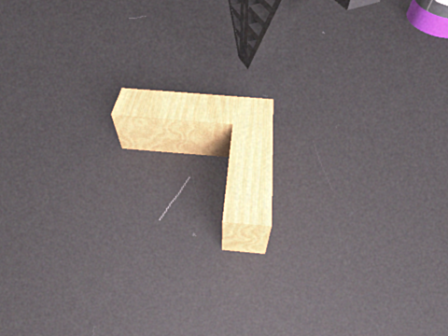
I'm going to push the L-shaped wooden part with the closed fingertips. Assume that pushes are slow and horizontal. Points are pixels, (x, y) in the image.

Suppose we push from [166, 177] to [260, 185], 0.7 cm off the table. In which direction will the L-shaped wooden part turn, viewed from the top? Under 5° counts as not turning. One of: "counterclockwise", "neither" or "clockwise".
counterclockwise
